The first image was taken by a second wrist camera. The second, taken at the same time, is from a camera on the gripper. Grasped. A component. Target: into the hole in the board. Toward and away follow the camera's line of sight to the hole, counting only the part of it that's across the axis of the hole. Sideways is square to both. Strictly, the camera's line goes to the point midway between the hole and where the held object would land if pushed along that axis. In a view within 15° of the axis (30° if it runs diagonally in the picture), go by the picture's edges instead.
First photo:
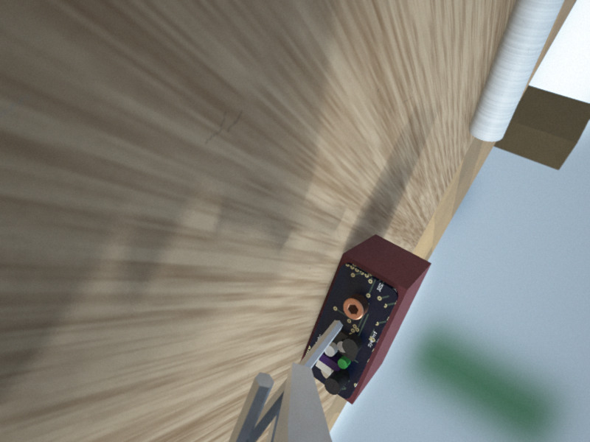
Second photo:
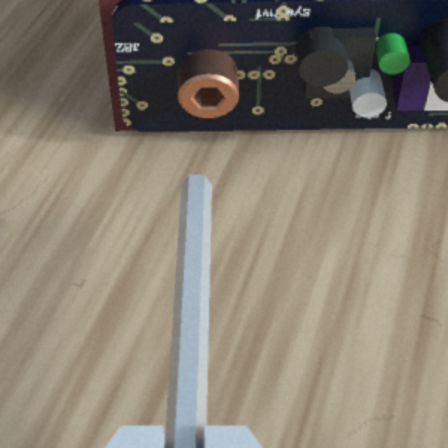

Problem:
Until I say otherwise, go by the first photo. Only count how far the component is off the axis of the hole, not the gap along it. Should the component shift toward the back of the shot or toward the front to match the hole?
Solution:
Toward the back

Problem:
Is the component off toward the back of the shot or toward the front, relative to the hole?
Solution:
Toward the front

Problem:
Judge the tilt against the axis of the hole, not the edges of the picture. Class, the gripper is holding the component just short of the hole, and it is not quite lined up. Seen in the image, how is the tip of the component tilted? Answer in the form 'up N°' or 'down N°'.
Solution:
up 5°

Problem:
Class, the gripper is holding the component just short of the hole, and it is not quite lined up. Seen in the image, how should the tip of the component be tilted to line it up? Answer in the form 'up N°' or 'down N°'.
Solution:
down 5°

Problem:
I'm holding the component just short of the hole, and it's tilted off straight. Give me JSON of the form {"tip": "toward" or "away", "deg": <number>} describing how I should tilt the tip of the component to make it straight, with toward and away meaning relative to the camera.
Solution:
{"tip": "toward", "deg": 4}

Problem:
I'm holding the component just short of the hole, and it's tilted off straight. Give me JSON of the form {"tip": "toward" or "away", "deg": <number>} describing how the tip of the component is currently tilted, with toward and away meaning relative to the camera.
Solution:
{"tip": "away", "deg": 4}

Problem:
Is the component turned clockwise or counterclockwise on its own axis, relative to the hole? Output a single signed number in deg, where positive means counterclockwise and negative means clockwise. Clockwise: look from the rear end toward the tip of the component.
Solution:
-2

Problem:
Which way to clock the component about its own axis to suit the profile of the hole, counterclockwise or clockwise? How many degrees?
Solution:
Counterclockwise, 2 degrees
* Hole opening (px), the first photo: (352, 309)
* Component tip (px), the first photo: (337, 324)
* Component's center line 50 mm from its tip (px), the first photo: (258, 425)
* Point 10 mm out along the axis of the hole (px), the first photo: (340, 320)
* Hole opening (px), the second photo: (208, 98)
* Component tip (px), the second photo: (196, 183)
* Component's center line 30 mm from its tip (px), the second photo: (186, 426)
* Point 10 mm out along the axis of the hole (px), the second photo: (209, 156)
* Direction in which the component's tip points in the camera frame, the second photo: [0.04, -0.60, 0.80]
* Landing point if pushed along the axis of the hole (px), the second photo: (196, 93)
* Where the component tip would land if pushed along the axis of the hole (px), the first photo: (356, 307)
